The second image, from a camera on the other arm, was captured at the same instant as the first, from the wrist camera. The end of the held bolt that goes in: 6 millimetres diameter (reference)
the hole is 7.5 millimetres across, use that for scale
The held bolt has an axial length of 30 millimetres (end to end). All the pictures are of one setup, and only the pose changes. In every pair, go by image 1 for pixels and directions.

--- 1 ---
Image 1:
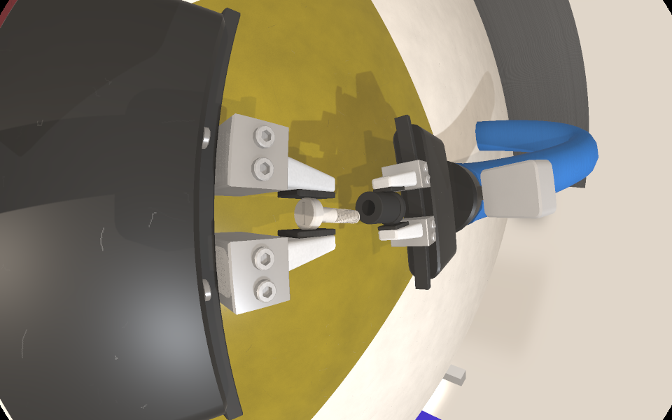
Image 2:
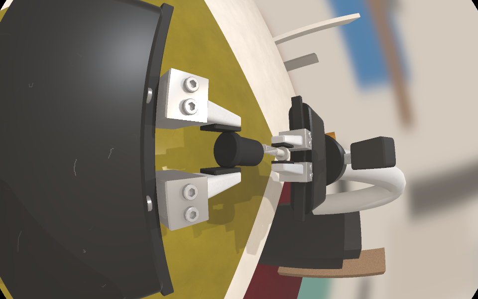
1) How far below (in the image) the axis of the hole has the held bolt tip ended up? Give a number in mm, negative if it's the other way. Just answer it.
+4.1
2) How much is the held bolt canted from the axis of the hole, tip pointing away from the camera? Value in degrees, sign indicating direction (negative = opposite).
0
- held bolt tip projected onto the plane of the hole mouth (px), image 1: (368, 216)
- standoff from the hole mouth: 10.9 mm

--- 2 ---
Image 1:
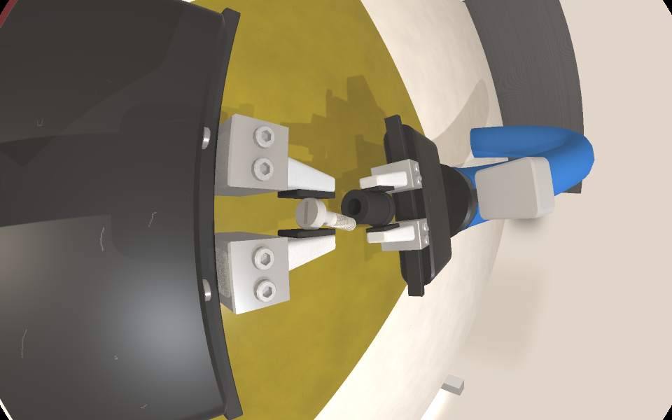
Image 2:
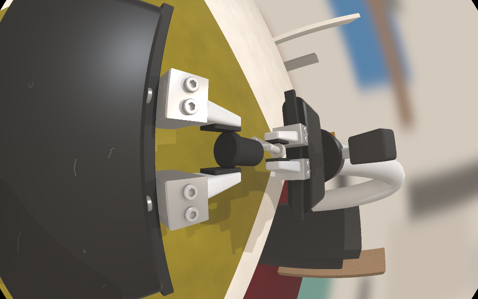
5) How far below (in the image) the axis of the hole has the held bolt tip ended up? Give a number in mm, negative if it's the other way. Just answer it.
+7.8
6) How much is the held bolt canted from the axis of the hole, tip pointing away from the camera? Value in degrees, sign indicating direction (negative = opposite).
+5
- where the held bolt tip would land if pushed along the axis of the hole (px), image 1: (352, 224)
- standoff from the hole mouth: 1.3 mm

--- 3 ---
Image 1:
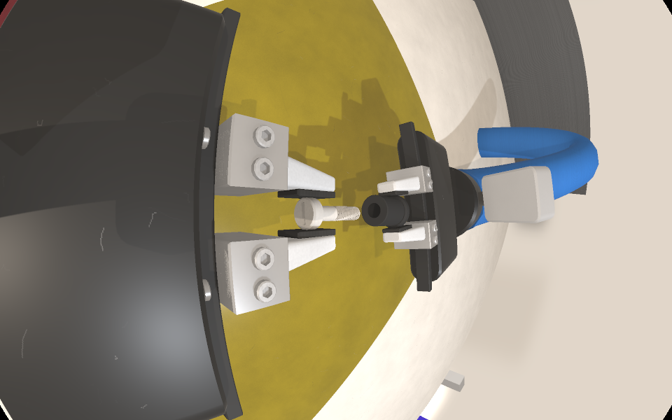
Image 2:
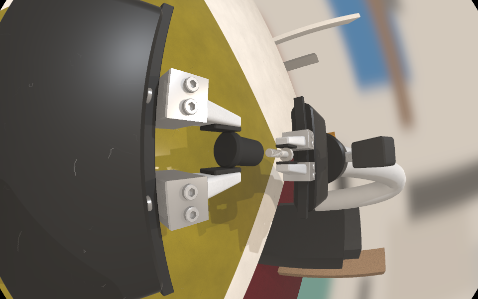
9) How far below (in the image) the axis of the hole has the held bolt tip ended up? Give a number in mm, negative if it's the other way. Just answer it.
+1.7
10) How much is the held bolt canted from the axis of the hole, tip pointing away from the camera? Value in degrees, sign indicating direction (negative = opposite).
0
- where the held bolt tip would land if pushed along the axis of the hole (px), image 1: (374, 213)
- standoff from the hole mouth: 16.8 mm

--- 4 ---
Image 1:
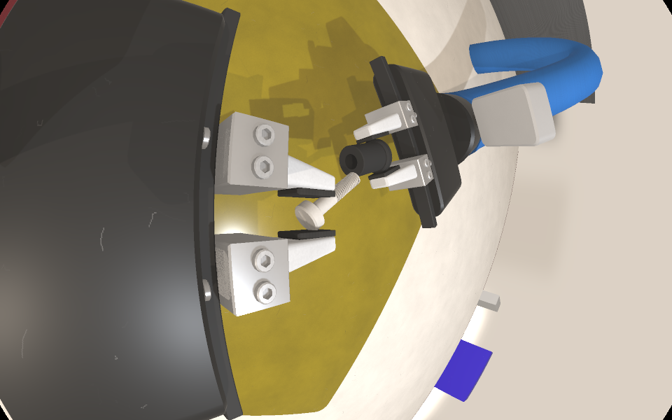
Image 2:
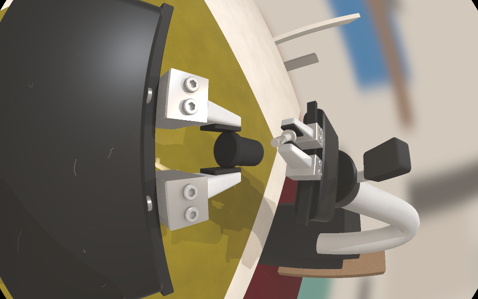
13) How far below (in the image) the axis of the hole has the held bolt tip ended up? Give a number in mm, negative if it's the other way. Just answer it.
+7.4
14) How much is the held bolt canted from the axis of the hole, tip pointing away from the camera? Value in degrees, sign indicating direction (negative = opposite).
-6
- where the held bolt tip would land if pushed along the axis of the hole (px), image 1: (368, 173)
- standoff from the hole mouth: 10.3 mm
